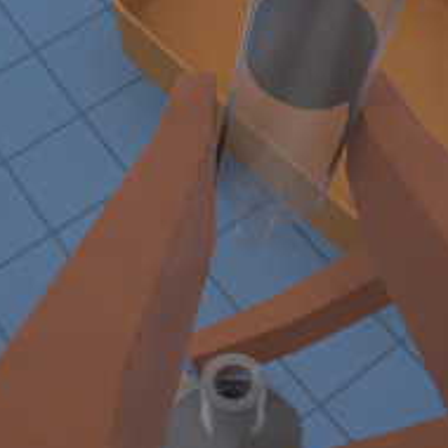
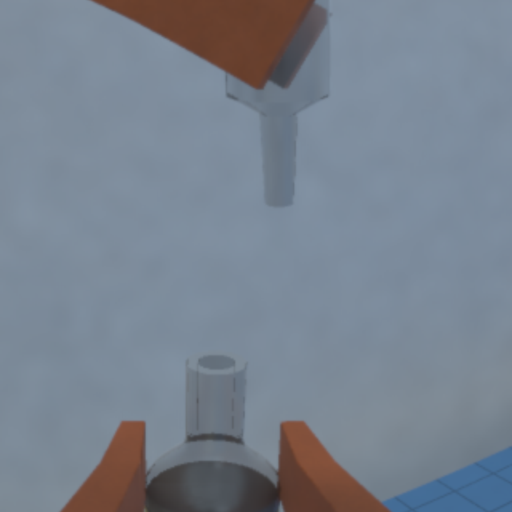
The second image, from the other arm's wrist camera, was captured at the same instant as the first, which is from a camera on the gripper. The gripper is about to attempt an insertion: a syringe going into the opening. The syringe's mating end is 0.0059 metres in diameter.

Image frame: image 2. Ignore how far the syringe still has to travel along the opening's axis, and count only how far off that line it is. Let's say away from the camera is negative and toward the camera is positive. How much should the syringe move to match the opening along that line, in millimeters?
-4.5 mm
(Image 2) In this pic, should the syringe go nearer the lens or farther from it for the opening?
Farther
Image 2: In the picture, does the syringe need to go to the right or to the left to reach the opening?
It needs to go to the left.
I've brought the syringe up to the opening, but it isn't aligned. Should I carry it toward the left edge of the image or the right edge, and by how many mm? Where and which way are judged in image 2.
The left edge, 9.5 mm
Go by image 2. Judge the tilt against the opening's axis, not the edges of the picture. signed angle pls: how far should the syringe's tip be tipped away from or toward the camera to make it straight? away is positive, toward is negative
-7.8°
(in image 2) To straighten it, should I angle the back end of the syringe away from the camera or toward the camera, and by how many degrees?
Away from the camera, 7.8 degrees
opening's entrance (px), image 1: [233, 381]
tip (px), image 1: [249, 239]
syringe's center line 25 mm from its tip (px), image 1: [280, 143]
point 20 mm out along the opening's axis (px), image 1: [233, 329]
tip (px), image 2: [279, 202]
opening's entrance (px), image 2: [216, 362]
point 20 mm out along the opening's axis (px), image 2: [219, 253]
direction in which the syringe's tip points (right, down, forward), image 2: [0.05, 0.90, 0.43]
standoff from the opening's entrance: 29.9 mm
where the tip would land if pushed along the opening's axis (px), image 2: [270, 374]
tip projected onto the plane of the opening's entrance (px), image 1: [247, 328]
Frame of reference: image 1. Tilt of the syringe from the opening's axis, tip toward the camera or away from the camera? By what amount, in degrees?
away, 0.9°
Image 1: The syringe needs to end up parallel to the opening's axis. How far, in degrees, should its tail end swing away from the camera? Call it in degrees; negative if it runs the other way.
+0.9
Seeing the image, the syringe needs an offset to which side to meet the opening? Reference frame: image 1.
The left
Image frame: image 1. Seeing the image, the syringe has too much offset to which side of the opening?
The right
